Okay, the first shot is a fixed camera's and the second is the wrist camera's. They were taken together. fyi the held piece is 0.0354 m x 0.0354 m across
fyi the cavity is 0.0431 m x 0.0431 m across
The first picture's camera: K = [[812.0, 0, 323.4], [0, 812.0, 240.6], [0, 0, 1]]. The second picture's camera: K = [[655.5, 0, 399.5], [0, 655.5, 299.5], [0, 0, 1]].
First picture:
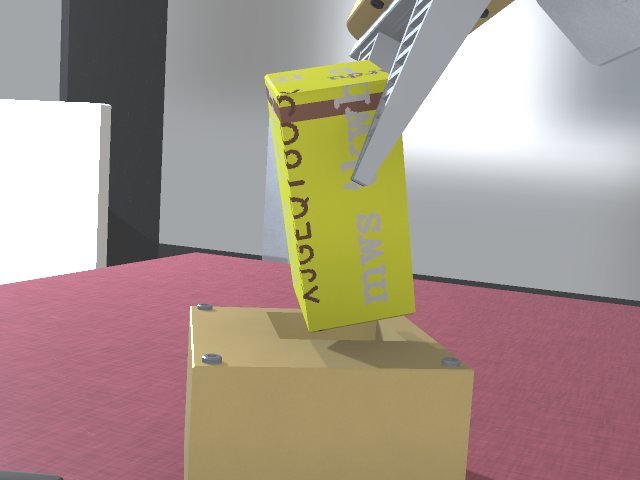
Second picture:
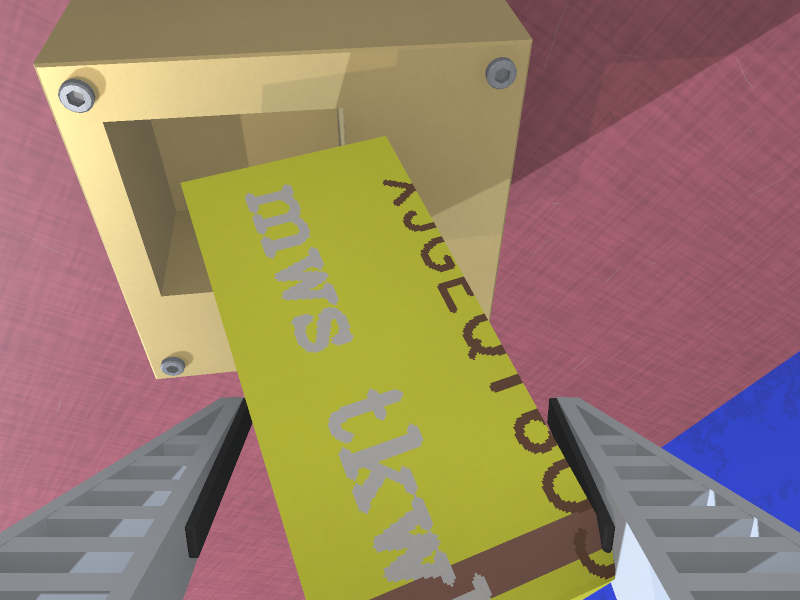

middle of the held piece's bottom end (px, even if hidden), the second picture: (293, 224)
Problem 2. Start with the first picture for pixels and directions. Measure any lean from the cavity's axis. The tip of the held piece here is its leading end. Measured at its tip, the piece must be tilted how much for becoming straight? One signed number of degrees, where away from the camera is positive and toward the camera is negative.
-17°
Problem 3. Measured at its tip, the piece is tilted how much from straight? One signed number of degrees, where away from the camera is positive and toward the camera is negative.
+17°
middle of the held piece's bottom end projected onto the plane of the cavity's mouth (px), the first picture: (349, 332)
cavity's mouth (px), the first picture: (332, 325)
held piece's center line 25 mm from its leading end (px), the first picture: (344, 234)
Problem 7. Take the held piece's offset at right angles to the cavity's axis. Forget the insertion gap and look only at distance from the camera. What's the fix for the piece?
Move it away from the camera.
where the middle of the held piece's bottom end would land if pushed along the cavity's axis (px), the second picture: (292, 190)
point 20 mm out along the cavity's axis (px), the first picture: (335, 270)
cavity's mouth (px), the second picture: (243, 211)
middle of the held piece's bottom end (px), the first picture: (351, 300)
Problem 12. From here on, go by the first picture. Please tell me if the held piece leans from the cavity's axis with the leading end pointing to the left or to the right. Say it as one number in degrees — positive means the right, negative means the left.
9
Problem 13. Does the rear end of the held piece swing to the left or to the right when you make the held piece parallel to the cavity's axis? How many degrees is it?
9° right
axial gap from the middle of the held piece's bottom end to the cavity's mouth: 11.1 mm
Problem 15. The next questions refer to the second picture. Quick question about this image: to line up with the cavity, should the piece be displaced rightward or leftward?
It should be displaced leftward.
